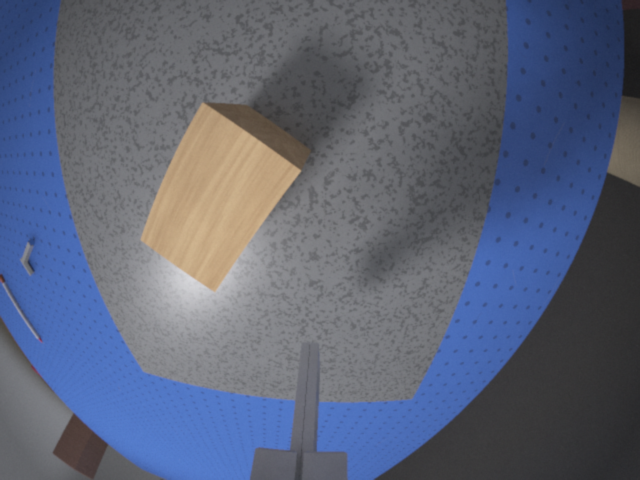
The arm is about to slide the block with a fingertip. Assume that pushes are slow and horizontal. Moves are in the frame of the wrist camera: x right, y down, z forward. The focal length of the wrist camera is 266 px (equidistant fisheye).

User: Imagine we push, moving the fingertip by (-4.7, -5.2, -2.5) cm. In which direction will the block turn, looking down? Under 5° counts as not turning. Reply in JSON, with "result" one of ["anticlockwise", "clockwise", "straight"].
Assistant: {"result": "clockwise"}
